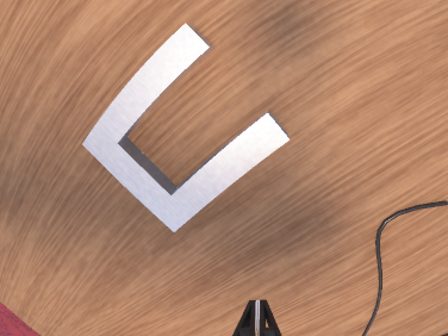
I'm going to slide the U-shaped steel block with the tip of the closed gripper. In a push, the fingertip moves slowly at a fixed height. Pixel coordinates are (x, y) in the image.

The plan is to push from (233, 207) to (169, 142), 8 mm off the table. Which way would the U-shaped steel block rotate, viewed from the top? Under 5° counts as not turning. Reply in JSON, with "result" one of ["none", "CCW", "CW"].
{"result": "none"}
